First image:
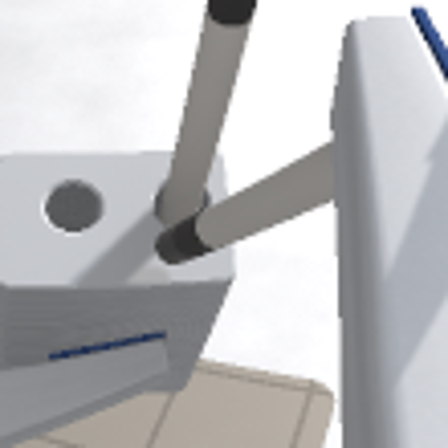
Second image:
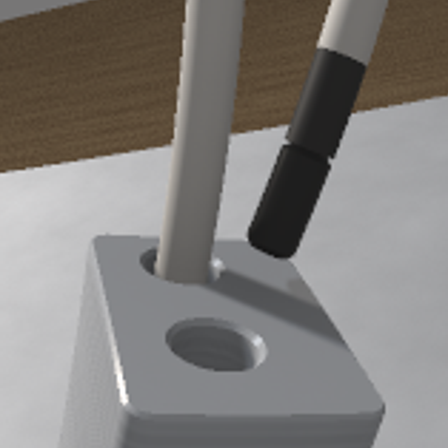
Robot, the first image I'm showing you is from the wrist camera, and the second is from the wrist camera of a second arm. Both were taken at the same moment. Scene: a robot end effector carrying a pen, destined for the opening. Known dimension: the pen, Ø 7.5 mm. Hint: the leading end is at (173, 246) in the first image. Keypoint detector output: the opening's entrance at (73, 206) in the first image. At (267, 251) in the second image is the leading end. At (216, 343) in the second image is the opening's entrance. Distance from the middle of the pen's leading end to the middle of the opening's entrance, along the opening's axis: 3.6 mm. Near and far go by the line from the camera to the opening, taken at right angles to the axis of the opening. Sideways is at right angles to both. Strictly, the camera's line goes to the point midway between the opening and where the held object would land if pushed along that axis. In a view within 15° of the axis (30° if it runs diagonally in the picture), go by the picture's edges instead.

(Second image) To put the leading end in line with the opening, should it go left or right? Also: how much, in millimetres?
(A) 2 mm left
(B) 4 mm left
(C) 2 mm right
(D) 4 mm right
B
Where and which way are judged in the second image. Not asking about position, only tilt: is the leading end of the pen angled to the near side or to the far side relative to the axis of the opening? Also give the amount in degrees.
Near side, 14°
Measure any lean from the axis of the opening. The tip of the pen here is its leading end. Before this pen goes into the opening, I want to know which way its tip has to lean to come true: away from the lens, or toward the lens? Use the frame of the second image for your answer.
Away from the lens
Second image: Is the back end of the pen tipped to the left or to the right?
right
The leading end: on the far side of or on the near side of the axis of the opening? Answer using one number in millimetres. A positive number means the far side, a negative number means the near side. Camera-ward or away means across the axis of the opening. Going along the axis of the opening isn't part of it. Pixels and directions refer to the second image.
21
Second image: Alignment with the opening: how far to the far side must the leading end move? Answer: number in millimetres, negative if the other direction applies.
-21
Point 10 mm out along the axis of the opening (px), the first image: (75, 184)
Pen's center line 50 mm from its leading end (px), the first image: (261, 206)
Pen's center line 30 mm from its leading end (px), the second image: (347, 41)
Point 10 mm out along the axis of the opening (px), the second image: (232, 265)
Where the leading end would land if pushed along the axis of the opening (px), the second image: (262, 275)
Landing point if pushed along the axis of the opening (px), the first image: (171, 254)
